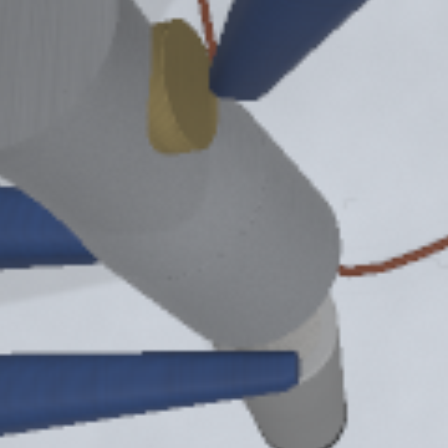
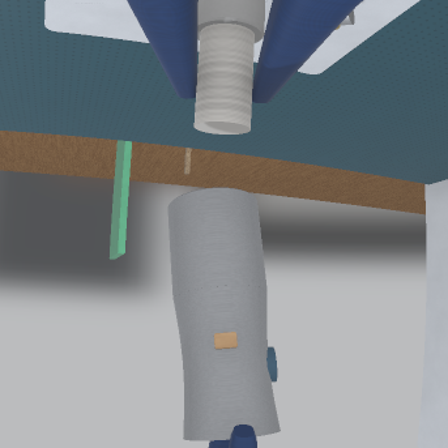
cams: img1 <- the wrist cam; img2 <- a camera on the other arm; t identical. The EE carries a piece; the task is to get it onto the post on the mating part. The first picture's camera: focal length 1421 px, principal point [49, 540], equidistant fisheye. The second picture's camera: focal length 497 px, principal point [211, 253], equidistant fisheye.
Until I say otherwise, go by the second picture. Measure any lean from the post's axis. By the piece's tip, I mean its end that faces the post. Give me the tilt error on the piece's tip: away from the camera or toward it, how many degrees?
Away from the camera, 17.9°
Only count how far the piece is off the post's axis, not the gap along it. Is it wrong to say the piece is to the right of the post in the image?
Yes
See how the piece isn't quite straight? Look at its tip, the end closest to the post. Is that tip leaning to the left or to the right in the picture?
Left
